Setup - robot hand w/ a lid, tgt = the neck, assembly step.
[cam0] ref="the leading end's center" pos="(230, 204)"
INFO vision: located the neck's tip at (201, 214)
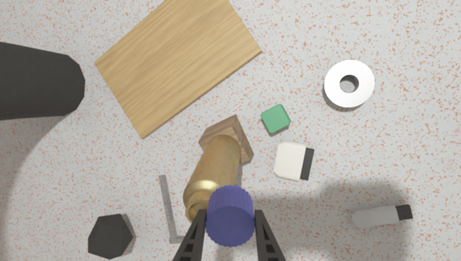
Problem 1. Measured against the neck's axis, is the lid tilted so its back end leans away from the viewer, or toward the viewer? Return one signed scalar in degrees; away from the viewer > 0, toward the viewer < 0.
-2
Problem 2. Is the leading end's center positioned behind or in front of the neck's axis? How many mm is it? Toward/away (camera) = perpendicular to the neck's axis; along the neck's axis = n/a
13.6 mm in front
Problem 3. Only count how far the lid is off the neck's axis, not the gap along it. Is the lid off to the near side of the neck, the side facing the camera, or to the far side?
near
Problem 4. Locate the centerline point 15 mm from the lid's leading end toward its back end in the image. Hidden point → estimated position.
(230, 220)
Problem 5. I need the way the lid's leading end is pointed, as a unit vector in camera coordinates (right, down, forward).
[0.01, -0.33, 0.94]
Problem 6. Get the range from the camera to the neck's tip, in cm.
18.3 cm
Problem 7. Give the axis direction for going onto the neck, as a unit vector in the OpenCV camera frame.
[0.12, -0.34, 0.93]
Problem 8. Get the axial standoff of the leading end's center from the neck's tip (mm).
1.5
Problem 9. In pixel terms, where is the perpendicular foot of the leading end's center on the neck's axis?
(201, 215)
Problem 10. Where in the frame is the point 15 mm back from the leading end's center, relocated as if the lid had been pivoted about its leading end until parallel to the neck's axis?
(227, 220)
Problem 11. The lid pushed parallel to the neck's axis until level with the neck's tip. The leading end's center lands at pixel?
(230, 202)
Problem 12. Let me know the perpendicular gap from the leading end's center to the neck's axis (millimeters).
20.2
